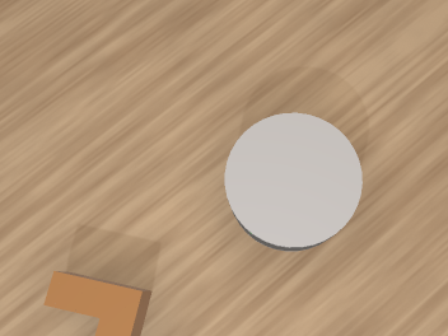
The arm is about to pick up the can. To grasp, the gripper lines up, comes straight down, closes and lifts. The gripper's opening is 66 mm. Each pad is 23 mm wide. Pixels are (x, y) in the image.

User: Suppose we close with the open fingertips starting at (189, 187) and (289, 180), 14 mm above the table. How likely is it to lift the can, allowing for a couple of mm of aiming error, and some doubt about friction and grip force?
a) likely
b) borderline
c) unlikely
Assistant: c
